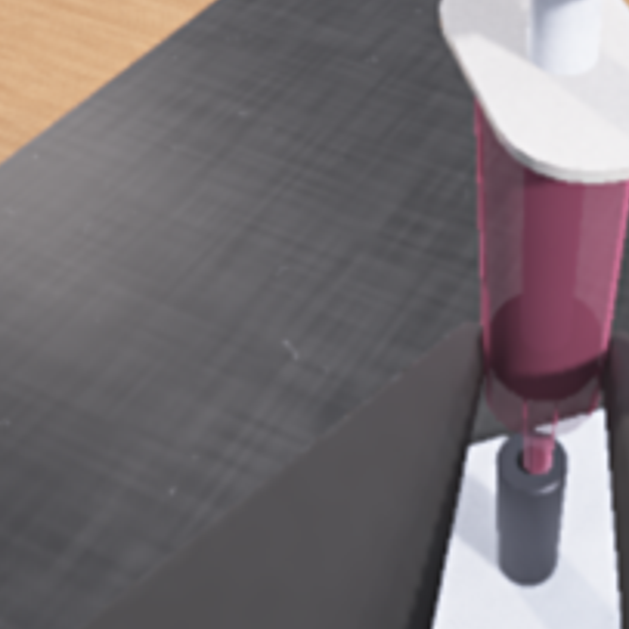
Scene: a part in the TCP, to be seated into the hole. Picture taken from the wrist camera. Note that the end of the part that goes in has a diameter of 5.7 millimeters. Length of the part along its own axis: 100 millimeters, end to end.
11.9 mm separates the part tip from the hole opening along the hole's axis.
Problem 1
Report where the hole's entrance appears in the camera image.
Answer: (532, 460)

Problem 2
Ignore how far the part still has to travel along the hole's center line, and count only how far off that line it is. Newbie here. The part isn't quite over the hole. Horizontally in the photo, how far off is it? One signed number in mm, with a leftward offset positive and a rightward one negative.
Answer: -1 mm

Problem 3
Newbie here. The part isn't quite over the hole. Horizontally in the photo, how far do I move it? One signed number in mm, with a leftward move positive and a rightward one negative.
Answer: +1 mm

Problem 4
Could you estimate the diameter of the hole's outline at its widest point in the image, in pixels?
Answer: 32 px

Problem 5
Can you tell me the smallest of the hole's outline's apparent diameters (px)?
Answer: 27 px

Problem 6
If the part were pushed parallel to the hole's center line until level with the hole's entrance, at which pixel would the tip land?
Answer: (536, 495)

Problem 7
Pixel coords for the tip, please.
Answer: (537, 463)

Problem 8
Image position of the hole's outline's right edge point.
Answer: (547, 460)

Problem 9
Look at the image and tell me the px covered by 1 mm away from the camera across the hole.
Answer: 4.3

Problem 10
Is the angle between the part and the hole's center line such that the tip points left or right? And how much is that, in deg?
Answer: Left, 0.2°

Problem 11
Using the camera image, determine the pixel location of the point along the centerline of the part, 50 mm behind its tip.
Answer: (548, 280)

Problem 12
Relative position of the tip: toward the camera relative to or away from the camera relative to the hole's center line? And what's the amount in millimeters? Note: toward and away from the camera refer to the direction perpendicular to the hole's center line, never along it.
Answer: Toward, 8 mm

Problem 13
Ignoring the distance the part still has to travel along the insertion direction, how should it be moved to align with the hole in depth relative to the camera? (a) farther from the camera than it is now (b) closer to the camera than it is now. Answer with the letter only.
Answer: a

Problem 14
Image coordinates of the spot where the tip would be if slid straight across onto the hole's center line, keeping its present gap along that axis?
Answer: (533, 427)

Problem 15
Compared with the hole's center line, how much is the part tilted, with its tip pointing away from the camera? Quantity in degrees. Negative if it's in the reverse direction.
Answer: 0.5

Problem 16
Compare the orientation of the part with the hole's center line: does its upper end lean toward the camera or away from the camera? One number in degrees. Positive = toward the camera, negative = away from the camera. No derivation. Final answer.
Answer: 0.5
